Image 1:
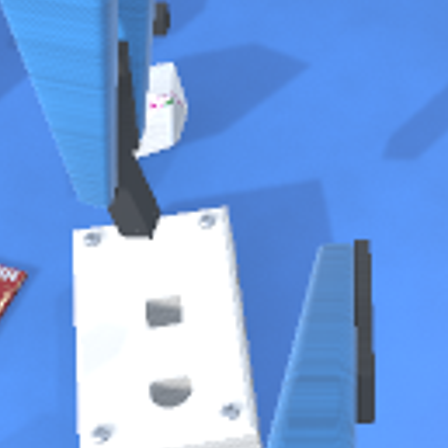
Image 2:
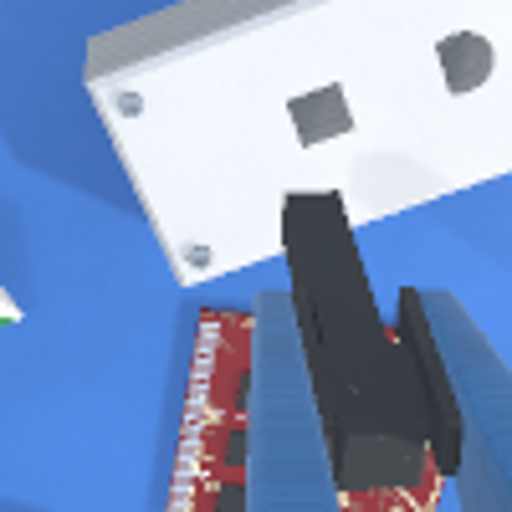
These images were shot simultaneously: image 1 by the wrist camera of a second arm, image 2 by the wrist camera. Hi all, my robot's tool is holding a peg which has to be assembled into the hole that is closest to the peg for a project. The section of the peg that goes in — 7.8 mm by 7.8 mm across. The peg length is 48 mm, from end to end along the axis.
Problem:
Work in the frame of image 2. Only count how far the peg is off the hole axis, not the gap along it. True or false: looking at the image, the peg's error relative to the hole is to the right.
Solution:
False
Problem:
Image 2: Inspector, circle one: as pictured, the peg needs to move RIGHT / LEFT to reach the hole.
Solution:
Right
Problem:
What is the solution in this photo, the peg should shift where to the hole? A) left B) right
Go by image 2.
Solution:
B
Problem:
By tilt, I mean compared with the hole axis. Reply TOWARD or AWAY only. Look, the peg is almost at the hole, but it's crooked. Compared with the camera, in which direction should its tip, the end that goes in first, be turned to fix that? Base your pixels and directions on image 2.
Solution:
AWAY
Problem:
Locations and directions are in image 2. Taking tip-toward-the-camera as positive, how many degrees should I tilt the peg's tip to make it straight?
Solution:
-7 degrees
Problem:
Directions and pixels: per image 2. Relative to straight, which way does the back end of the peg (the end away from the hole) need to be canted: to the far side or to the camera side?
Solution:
Camera side
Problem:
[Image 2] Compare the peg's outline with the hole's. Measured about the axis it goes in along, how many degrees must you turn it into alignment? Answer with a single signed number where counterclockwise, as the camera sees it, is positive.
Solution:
+22 degrees
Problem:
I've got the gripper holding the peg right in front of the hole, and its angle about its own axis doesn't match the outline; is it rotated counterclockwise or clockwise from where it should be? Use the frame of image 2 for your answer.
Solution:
It's rotated 22° clockwise from where it should be.
